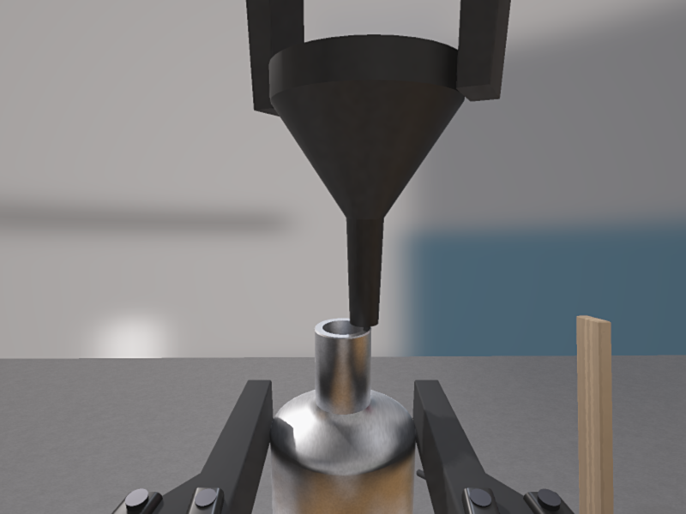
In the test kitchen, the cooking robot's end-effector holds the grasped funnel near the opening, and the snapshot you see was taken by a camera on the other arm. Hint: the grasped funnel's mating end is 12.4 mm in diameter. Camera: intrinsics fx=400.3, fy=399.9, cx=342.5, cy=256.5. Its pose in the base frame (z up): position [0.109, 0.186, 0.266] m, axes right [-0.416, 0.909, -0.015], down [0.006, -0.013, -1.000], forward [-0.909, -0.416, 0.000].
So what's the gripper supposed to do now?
Shift the grasped funnel 7.1 mm left and 4.0 mm to the near side. Then push it straight in.
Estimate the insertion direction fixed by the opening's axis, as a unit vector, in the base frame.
[-0.16, -0.09, -0.98]
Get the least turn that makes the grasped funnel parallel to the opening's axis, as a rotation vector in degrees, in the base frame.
[0, 0, 0]
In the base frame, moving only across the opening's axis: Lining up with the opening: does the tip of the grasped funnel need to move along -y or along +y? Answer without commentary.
-y
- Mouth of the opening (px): [343, 327]
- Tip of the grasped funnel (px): [364, 322]
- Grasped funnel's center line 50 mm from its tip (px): [365, 173]
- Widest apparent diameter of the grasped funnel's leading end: 29 px
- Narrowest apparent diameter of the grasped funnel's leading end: 10 px
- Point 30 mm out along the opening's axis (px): [343, 237]
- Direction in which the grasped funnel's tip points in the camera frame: [0.00, 0.98, 0.18]
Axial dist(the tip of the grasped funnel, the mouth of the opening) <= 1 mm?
Yes
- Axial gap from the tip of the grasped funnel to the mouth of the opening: 0.4 mm
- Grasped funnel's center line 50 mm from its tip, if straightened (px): [365, 173]
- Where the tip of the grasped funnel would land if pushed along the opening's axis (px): [364, 323]
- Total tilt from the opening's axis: 0°
